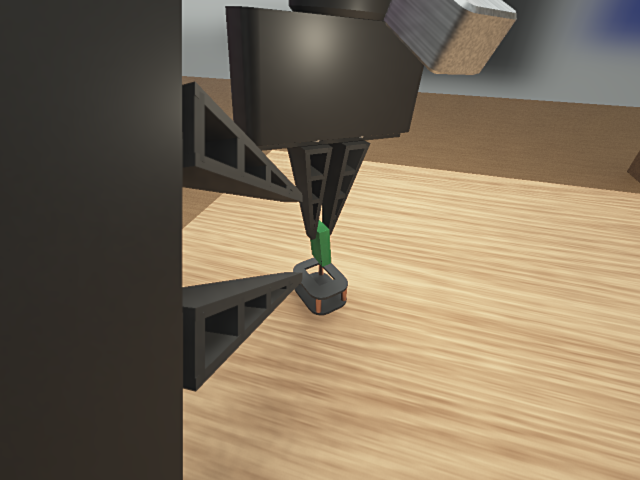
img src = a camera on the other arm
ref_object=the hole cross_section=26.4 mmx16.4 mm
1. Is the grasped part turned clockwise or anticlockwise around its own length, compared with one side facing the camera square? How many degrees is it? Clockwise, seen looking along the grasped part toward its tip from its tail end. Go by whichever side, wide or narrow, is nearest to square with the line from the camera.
26° anticlockwise
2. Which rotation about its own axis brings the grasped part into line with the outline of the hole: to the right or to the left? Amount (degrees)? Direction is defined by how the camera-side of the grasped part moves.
2° right
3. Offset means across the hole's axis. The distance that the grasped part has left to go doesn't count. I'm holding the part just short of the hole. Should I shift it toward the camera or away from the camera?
I should shift it toward the camera.
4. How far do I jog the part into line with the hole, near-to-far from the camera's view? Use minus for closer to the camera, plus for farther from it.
-4.1 mm
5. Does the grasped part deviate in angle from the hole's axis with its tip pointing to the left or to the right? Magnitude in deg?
4° right
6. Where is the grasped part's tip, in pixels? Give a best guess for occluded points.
(321, 258)
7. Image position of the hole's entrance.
(319, 273)
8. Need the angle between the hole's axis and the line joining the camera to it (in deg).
48
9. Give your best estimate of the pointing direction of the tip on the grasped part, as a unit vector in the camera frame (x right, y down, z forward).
[0.07, 0.77, 0.63]
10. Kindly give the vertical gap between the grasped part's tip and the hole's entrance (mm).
13.8
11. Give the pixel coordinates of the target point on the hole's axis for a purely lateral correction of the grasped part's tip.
(319, 261)
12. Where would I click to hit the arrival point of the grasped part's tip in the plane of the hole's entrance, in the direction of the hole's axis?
(321, 270)
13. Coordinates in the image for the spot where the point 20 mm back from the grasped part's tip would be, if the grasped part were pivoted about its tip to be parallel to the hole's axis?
(321, 240)
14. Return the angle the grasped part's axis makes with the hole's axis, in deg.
5
